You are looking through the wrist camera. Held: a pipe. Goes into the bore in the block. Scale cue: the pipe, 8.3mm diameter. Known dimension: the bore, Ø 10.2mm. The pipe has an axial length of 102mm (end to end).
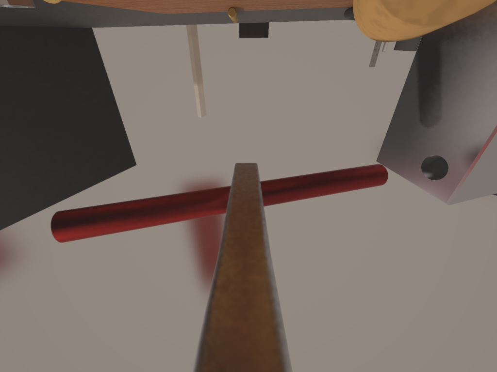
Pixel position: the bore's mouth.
[434, 167]
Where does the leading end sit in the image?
[378, 174]
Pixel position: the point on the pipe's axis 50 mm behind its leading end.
[252, 195]
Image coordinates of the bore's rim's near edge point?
[448, 165]
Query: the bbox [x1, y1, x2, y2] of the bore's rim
[421, 155, 448, 180]
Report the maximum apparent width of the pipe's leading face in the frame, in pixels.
22 px
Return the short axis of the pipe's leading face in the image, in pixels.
18 px
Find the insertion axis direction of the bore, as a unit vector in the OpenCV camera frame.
[0.96, -0.16, 0.24]
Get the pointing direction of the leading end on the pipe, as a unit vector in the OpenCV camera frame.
[0.96, -0.15, 0.25]
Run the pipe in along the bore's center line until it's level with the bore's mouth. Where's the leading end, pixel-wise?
[432, 164]
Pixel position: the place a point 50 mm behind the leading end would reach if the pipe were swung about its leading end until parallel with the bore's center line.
[251, 197]
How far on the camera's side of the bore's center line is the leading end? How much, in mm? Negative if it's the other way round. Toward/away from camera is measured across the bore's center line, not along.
-0.3
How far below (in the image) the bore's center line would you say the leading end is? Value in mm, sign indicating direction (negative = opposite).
-1.2
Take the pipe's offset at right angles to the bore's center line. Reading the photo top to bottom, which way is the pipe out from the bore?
Toward the top
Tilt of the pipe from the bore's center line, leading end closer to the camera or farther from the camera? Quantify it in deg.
farther, 1°
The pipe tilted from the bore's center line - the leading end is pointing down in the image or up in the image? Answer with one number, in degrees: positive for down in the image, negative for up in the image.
1
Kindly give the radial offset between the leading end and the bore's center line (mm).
1.3 mm
